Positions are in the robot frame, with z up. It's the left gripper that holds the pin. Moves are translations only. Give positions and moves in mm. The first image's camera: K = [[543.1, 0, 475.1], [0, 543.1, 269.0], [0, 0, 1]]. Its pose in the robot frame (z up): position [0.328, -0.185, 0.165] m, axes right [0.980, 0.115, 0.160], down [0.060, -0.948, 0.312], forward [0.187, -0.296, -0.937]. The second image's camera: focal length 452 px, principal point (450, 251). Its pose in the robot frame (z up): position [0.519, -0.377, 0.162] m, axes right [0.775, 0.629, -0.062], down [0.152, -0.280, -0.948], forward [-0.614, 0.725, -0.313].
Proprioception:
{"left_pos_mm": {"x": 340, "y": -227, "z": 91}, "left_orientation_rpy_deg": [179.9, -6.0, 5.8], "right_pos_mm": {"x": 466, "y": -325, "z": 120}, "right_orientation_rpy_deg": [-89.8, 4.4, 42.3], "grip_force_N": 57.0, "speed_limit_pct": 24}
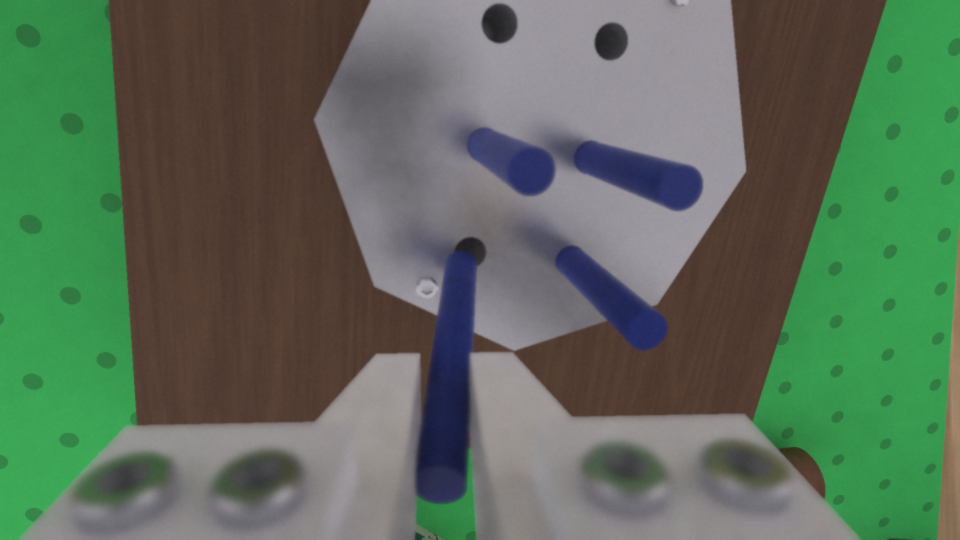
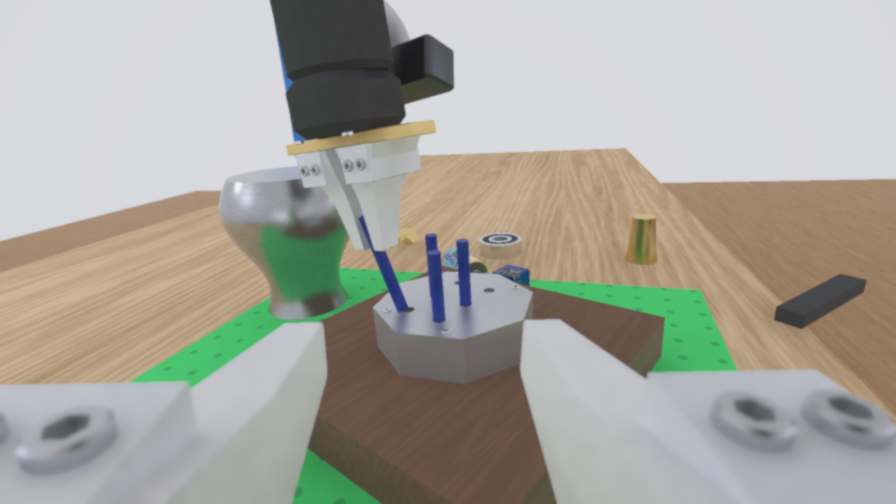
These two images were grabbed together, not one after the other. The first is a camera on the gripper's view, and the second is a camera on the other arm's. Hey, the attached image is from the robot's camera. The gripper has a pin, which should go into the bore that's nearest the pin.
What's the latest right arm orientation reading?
[-89.8, 4.4, 42.3]

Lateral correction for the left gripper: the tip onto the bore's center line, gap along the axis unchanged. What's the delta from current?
{"x": 2, "y": 3, "z": 0}
